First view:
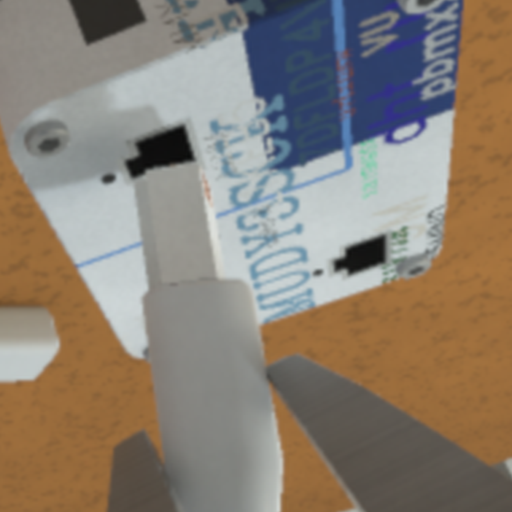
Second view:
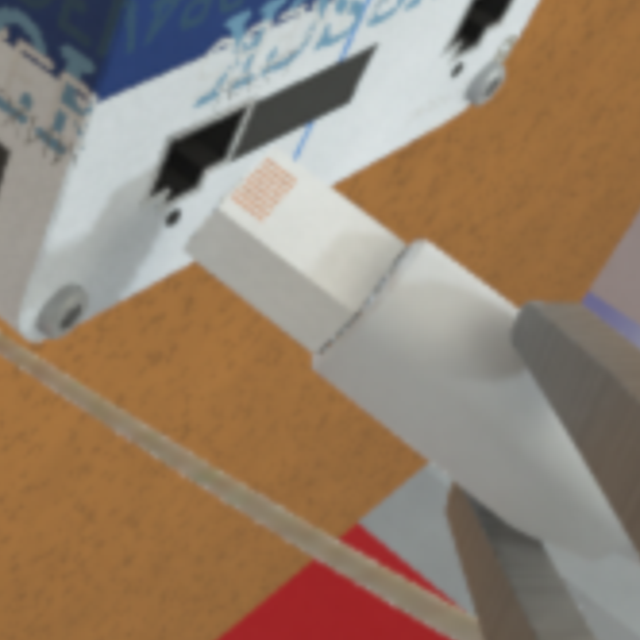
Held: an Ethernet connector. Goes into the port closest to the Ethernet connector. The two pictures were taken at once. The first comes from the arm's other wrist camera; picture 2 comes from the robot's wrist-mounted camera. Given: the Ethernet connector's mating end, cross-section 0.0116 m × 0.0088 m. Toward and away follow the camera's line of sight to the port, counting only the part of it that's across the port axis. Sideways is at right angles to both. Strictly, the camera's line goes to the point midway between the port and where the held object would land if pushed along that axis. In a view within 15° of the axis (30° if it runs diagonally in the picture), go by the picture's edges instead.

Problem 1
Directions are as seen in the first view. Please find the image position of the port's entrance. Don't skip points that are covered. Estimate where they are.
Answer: (167, 155)
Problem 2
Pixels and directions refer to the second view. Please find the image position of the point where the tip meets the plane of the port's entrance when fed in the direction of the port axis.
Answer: (177, 160)
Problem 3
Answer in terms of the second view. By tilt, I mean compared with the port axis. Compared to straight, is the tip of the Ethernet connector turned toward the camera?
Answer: Yes
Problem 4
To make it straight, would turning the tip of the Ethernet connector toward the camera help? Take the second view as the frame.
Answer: No
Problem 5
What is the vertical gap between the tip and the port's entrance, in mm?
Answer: 6
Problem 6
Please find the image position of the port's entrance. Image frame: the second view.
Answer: (198, 150)
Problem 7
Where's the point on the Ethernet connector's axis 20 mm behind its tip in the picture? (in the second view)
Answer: (410, 337)
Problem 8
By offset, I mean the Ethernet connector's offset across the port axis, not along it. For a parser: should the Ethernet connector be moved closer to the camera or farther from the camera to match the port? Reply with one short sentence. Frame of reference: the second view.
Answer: It should be moved farther from the camera.
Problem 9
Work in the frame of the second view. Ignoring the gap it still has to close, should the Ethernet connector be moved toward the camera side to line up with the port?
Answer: No
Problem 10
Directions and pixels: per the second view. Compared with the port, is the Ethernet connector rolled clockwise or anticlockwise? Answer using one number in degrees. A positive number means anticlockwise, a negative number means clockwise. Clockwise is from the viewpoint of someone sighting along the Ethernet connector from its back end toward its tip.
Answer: 2.6
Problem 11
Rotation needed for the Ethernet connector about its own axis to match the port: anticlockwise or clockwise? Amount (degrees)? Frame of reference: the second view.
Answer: 2.6° clockwise
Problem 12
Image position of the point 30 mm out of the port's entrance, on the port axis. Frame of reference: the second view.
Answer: (475, 347)
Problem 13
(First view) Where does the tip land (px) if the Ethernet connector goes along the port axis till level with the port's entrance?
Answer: (163, 142)
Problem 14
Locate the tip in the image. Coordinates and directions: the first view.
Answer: (178, 177)
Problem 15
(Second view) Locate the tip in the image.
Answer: (226, 195)
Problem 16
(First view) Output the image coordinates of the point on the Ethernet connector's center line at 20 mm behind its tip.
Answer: (202, 330)
